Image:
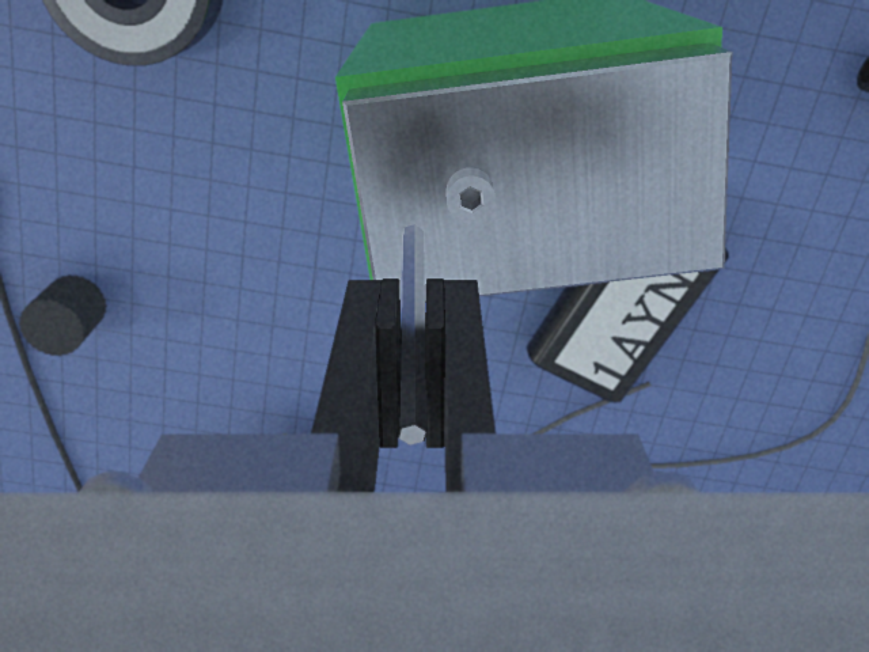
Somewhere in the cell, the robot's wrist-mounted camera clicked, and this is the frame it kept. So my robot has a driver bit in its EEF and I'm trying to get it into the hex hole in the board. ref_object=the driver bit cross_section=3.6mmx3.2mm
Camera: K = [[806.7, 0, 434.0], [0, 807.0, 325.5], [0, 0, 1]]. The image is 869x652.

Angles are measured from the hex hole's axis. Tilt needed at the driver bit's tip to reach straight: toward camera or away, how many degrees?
Away, 11°
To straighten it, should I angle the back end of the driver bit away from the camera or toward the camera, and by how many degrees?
Toward the camera, 11 degrees
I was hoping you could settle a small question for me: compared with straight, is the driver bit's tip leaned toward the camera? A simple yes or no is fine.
Yes
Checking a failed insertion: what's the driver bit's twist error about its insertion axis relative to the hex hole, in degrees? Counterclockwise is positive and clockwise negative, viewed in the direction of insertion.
-18°
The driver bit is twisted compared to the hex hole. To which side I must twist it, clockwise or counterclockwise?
Counterclockwise
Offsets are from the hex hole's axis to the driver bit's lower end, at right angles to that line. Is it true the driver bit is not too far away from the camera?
No
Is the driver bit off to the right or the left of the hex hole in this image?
The left
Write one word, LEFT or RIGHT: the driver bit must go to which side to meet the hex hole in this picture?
RIGHT
